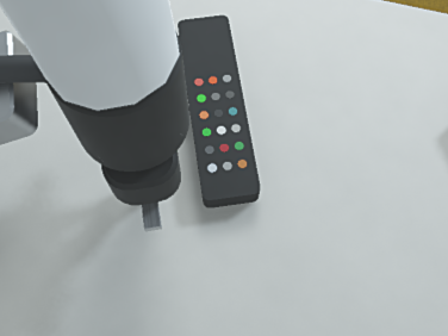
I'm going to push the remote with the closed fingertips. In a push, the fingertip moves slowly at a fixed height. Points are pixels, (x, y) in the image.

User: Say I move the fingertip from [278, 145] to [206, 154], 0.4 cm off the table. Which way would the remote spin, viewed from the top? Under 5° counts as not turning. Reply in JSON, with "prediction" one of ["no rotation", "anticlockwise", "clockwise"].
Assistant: {"prediction": "clockwise"}
